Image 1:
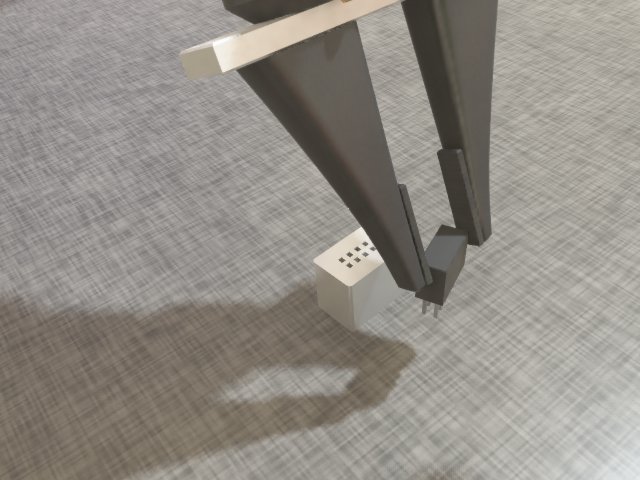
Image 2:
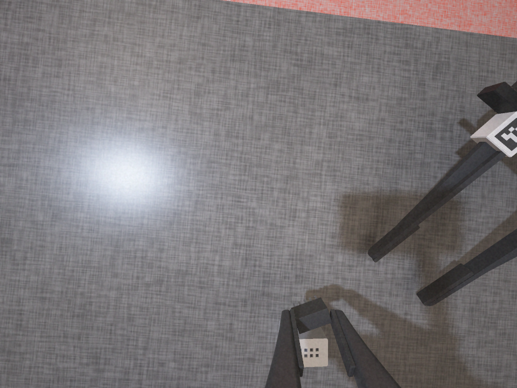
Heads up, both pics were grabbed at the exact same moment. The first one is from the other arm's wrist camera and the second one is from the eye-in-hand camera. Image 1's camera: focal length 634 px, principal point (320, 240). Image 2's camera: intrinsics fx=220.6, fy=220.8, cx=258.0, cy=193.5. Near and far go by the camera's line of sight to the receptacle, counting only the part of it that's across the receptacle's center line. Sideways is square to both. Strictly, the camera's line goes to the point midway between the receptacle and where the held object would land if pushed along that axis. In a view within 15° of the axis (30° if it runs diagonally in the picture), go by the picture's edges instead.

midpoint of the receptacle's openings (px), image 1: (361, 251)
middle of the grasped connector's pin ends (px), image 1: (438, 298)
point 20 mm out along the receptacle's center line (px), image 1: (359, 202)
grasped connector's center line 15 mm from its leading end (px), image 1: (442, 260)
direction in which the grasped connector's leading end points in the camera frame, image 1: [0.05, 0.76, 0.65]
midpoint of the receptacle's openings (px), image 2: (305, 353)
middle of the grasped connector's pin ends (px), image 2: (305, 302)
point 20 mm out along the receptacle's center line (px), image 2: (315, 379)
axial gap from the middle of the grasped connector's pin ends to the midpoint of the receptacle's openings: 0.5 mm
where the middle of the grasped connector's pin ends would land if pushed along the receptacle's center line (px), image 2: (305, 302)
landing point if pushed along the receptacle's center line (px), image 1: (438, 299)
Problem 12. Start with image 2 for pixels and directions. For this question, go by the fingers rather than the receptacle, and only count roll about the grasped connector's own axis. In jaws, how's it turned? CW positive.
-20°
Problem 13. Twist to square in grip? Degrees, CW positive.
+20°
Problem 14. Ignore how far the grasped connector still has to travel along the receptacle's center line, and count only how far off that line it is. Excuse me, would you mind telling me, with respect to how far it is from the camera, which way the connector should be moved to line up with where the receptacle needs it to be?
Farther from the camera
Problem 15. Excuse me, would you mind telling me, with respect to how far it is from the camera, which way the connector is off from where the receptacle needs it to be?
Too near the camera
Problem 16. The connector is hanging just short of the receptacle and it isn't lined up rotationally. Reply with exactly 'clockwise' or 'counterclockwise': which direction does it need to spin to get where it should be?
clockwise
